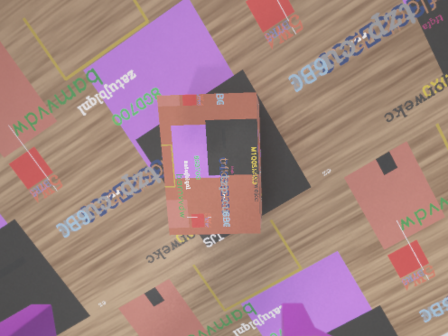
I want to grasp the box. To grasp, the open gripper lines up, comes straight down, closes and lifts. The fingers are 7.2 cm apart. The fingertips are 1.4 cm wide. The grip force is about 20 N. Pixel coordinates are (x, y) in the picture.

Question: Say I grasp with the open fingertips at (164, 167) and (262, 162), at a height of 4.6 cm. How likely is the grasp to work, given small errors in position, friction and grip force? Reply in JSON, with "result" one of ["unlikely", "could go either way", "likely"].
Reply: {"result": "likely"}
